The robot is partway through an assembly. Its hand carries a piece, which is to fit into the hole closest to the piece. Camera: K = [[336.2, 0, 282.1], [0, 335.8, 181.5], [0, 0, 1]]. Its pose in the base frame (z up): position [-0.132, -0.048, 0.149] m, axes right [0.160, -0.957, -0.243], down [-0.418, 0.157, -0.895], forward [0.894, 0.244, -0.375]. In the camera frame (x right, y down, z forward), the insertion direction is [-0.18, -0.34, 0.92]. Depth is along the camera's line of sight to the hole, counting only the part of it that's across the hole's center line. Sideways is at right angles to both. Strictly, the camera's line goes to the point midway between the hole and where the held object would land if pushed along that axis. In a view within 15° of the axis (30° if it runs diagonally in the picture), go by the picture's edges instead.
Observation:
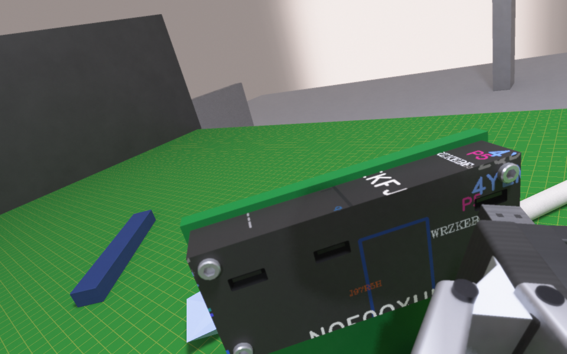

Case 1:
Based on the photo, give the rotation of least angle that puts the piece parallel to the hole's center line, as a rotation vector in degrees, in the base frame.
[-2, 7, 19]
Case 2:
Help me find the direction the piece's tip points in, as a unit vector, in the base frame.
[0.99, 0.02, 0.12]
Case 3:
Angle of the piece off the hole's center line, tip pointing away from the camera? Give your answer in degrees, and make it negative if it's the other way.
10
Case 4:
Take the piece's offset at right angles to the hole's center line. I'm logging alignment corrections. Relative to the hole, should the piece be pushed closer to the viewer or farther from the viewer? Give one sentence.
It should be pushed farther from the viewer.
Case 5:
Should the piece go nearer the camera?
No
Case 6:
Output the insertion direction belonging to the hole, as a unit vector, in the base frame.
[0.94, 0.35, 0.00]
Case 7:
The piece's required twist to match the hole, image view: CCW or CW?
CCW
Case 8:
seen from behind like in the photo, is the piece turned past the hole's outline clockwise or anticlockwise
clockwise
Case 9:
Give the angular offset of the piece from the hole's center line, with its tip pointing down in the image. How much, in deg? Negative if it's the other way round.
-18
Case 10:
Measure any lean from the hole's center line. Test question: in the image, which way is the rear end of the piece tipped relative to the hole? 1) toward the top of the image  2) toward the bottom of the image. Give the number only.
2
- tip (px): (498, 210)
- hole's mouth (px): (491, 200)
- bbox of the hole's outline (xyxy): [474, 188, 507, 211]
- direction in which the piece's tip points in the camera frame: [0.11, -0.52, 0.85]
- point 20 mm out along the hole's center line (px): (543, 226)
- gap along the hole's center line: 7.0 mm
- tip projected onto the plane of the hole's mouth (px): (482, 202)
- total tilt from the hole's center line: 20 degrees
